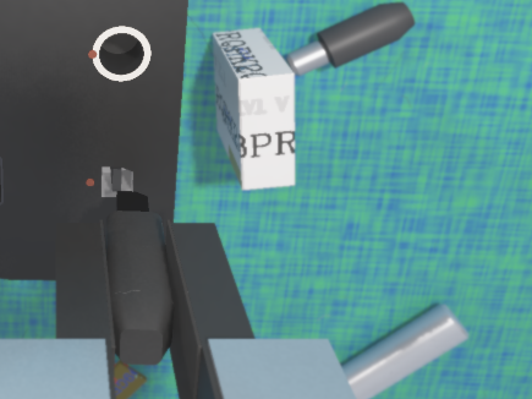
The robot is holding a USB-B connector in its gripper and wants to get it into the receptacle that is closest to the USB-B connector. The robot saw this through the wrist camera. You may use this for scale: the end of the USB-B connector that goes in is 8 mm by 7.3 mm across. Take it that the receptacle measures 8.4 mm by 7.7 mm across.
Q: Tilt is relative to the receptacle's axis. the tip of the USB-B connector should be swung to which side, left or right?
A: left
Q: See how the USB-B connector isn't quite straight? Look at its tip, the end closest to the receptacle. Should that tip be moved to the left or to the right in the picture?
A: Left
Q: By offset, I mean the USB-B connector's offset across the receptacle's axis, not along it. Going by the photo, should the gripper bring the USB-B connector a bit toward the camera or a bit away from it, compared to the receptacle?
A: A bit toward the camera, 2.0 mm.
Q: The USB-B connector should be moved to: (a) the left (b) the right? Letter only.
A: a
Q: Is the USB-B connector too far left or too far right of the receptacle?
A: right
